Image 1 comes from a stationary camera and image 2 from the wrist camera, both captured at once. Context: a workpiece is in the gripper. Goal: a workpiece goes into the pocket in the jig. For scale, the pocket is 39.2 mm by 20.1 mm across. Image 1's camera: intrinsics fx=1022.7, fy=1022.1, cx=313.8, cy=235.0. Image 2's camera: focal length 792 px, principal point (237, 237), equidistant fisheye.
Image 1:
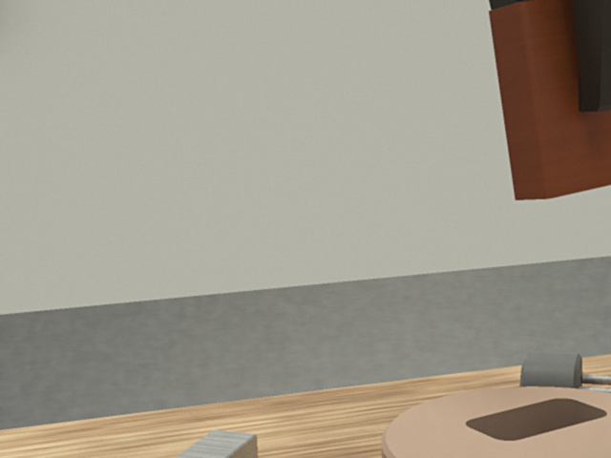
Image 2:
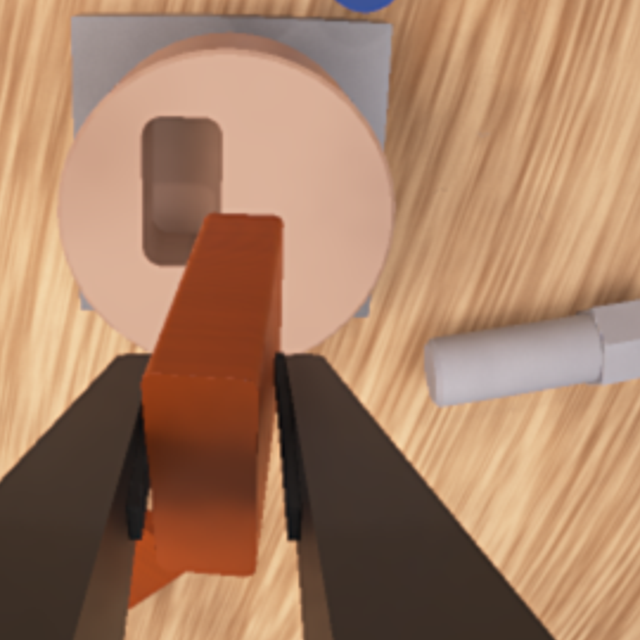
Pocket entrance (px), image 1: (536, 418)
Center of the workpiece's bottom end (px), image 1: (577, 189)
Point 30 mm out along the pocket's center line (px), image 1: (536, 312)
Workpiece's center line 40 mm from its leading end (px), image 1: (556, 32)
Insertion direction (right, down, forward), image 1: [0.04, 0.99, 0.16]
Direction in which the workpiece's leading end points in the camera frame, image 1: [0.16, 0.98, 0.10]
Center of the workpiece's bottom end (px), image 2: (243, 301)
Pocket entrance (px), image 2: (181, 194)
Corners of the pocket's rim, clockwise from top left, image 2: (141, 116), (223, 117), (220, 268), (142, 266)
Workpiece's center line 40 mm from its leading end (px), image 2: (211, 447)
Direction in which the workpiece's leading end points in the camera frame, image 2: [0.11, -0.40, 0.91]
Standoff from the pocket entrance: 65.0 mm
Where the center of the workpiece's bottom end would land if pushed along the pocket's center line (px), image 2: (241, 192)
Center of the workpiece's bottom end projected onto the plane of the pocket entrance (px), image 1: (577, 432)
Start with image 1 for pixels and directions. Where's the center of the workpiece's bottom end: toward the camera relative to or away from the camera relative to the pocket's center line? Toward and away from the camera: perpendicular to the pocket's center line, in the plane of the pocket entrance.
Toward
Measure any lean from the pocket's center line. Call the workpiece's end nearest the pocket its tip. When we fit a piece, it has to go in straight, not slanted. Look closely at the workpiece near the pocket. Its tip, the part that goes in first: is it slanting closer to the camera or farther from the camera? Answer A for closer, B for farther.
A
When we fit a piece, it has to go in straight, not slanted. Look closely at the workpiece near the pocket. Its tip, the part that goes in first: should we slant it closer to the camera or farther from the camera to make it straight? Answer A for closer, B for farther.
B
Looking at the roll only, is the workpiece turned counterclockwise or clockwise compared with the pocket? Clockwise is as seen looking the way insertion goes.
Counterclockwise
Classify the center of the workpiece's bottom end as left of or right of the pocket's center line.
Right
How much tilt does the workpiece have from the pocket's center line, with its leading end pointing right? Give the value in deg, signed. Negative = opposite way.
7
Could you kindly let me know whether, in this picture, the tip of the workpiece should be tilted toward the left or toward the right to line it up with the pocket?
The tip should be tilted toward the left.
